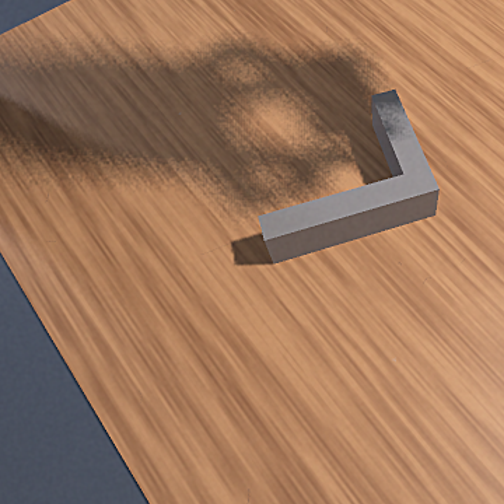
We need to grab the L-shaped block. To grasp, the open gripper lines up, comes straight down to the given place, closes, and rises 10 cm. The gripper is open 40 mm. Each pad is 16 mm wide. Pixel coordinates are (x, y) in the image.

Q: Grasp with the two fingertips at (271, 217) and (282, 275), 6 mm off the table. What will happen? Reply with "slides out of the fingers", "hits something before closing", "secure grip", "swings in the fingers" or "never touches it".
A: secure grip
